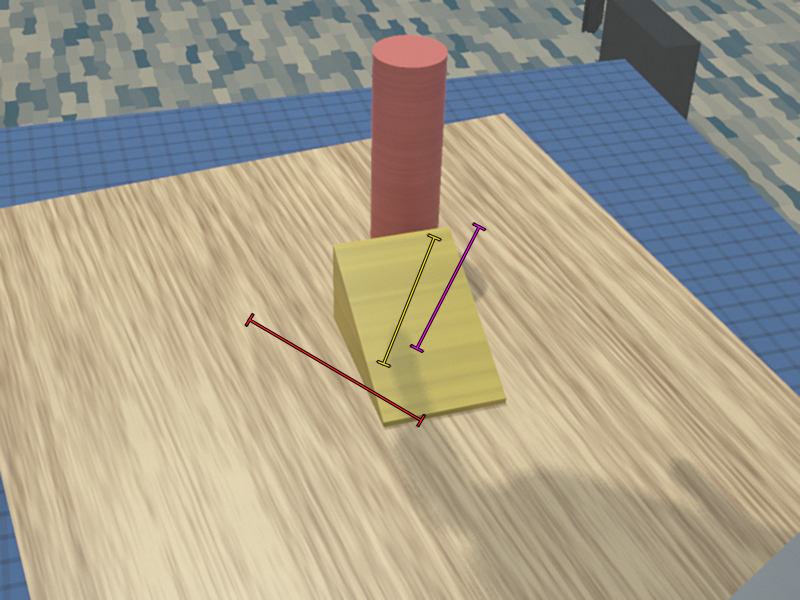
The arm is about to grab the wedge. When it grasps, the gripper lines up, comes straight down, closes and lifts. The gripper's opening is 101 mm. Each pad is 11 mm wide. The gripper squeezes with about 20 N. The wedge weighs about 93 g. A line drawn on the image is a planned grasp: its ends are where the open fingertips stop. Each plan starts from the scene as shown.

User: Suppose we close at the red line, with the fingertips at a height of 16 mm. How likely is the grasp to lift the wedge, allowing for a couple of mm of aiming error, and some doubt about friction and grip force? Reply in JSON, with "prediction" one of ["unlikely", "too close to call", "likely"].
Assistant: {"prediction": "unlikely"}

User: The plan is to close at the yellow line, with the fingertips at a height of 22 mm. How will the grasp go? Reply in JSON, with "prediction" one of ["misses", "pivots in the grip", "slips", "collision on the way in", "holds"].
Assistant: {"prediction": "slips"}
